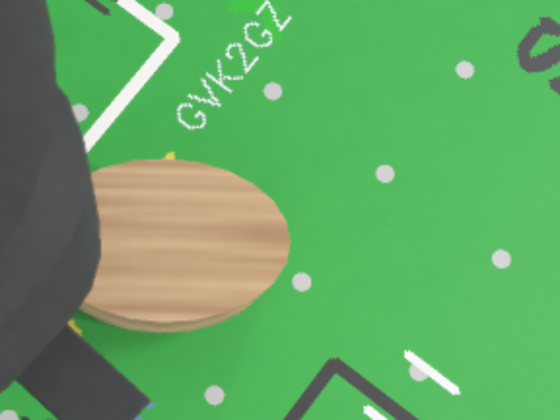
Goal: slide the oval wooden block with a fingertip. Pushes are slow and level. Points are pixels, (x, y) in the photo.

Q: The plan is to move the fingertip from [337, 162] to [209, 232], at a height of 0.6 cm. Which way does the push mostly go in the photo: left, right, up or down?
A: left

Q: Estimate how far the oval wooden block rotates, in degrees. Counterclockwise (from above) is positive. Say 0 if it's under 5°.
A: 0
